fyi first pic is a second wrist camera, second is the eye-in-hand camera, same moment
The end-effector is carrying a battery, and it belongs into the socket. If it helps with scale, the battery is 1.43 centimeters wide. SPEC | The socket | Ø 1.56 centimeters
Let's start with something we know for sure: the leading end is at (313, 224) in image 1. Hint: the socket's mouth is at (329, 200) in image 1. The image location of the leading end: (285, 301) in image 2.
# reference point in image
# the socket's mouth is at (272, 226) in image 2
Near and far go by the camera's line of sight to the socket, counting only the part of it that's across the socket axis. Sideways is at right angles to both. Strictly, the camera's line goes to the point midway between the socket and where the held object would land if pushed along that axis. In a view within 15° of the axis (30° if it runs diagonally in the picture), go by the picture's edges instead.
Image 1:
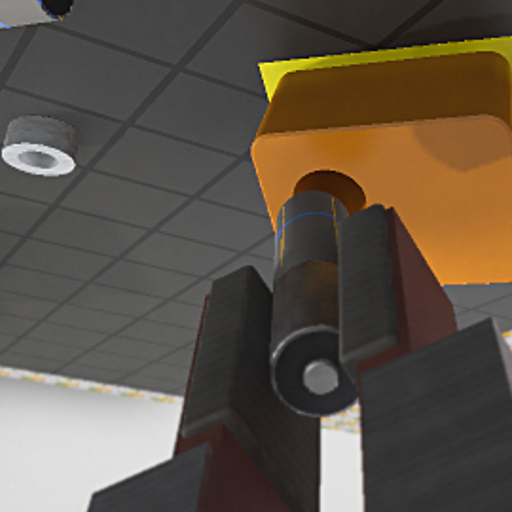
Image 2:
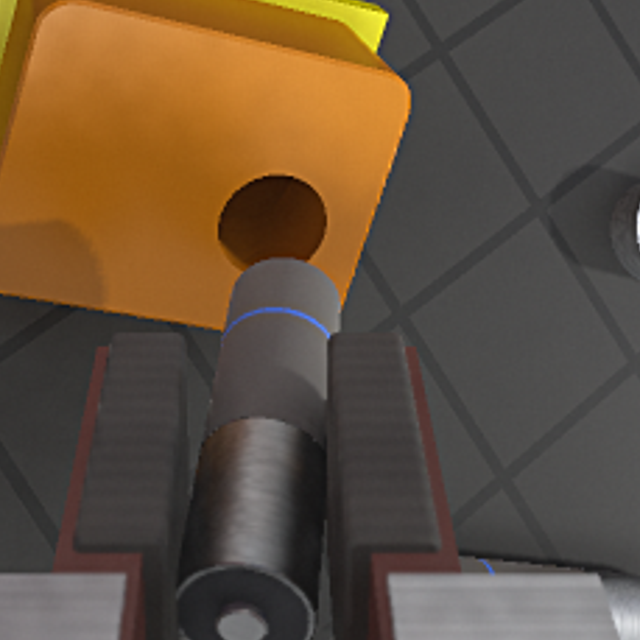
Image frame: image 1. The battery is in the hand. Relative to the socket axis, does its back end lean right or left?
right
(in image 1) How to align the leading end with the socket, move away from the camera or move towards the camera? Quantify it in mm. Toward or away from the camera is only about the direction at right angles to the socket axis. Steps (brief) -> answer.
Image 1: leading end at (313, 224), socket at (329, 200)
Image 2: leading end at (285, 301), socket at (272, 226)
Let g be the gap along the axis, d the offset away from image 1's camera, and s the offset to the right in image 1
s ≈ -1.9 mm
In image 1 it looks 5.3 mm out along the axis: 0.64 g + 0.77 d + 0.01 s = 5.3
In image 2 it looks -3.1 mm across the axis (right is positive): 0.92 d - 0.39 s = -3.1
Solving: g = 13.3 mm, d = -4.2 mm
Answer: away, 4.2 mm
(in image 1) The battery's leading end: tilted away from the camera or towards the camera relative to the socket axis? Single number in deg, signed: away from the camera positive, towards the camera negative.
19
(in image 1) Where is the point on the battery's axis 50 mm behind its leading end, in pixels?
(321, 373)
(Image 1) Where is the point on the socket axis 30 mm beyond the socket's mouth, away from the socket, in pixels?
(301, 304)
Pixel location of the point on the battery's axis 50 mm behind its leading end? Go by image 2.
(242, 618)
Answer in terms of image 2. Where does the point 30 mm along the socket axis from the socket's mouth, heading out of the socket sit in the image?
(330, 334)
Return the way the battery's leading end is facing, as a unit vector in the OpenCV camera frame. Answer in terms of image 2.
[0.10, -0.46, 0.88]
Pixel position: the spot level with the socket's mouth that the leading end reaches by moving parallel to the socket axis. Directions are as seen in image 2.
(263, 256)
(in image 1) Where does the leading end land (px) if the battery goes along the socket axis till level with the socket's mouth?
(324, 182)
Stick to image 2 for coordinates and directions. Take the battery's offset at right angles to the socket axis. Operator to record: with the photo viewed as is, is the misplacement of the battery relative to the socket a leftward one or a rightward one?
Leftward
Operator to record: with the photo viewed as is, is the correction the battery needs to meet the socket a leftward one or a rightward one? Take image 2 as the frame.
Rightward
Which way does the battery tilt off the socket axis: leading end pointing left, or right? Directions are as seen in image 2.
right
